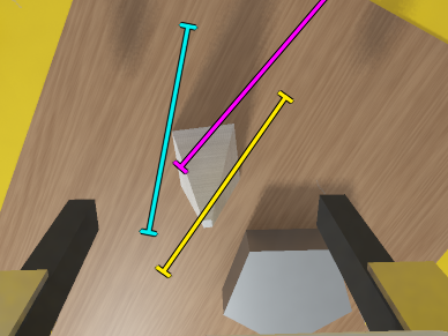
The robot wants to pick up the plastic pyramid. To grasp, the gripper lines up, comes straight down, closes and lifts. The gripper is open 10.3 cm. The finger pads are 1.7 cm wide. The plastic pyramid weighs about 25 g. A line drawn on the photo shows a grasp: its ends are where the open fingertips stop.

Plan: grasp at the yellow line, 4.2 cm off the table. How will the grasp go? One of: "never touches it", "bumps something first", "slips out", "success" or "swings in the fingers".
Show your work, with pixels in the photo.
Open fingertips: (163, 271) and (285, 97)
Way in: clear.
The fingers overlap it by 2.0 cm from their tips.
Width at the pads: 1.7 cm
Once gripped, the pads press on it about 20° from head-on.
Weight: about 25 g
Center of mass: (206, 169), 0.1 cm horizontally from the middle of where it's gripped
The pads can hold that.
Answer: success
